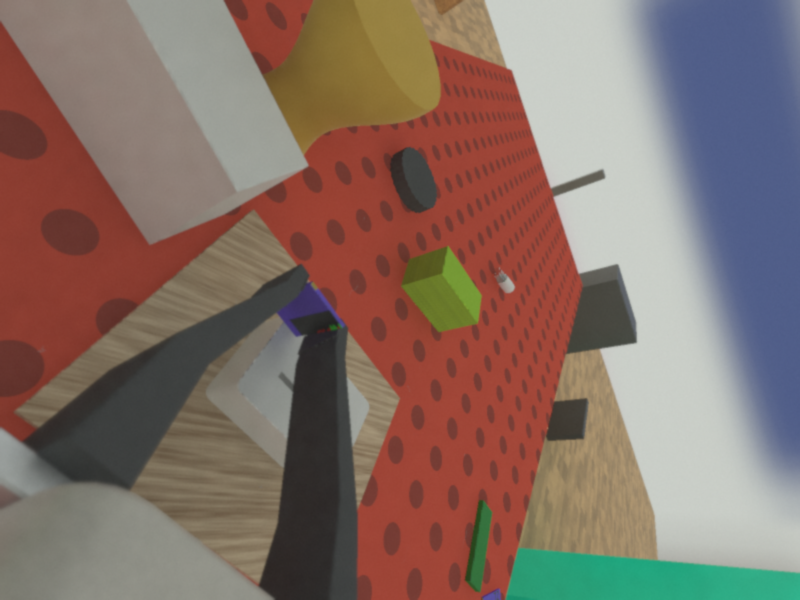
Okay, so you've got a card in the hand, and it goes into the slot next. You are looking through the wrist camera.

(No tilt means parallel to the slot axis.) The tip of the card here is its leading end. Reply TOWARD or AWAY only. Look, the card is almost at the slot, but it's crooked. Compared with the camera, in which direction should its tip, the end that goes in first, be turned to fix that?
TOWARD

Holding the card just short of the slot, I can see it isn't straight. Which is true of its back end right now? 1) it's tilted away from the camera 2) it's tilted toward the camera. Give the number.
2

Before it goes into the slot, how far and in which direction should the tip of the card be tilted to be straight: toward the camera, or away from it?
4.7° toward the camera

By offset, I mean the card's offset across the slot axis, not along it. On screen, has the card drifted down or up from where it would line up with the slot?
Up

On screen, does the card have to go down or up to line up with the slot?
Down

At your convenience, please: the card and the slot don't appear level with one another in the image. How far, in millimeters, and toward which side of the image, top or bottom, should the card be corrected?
Toward the bottom, 35.5 mm

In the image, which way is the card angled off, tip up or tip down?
Tip up

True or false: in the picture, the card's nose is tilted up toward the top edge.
True
